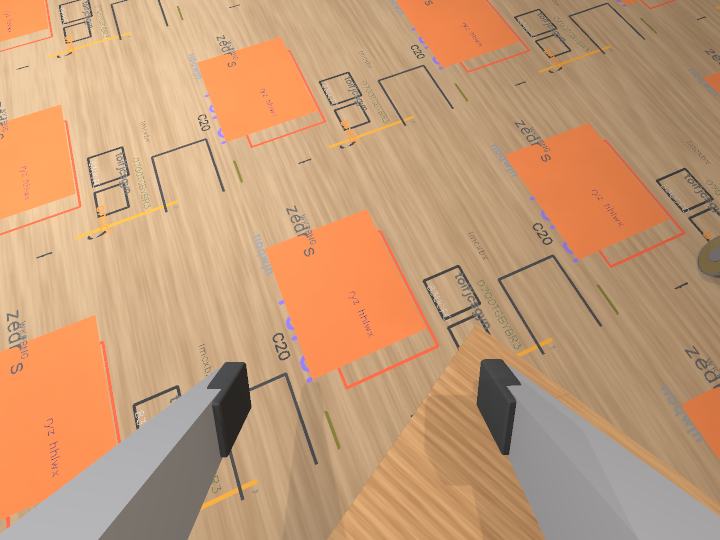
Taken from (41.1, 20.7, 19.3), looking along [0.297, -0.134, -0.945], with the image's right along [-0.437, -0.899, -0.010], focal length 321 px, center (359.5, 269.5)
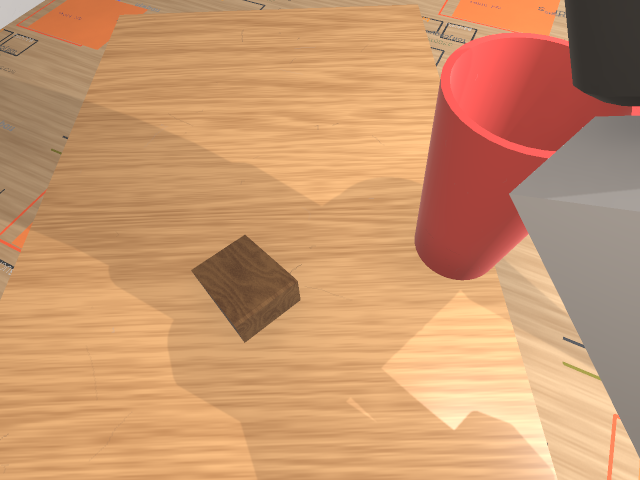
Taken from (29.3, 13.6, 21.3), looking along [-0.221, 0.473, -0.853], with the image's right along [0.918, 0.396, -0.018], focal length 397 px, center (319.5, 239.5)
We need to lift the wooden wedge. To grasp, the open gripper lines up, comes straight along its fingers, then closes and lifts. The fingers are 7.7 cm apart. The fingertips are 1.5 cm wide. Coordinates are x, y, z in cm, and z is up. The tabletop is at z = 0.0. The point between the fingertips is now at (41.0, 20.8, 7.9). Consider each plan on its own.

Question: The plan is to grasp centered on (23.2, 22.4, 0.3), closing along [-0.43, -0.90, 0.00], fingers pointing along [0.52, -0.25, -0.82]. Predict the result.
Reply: A finger hits the wooden wedge on the way in.

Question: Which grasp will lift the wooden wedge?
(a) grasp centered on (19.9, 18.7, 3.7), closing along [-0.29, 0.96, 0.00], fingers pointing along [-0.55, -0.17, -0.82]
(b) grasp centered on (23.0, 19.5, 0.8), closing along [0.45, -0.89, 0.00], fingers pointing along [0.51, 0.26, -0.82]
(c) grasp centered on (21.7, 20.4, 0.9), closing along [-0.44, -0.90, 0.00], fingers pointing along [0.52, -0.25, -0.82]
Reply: (c)

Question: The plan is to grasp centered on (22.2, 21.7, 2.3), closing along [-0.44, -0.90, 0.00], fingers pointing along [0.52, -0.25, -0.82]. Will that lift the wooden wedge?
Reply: No

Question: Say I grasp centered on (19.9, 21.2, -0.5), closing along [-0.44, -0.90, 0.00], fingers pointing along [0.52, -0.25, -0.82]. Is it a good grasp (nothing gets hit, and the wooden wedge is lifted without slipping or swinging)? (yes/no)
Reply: no
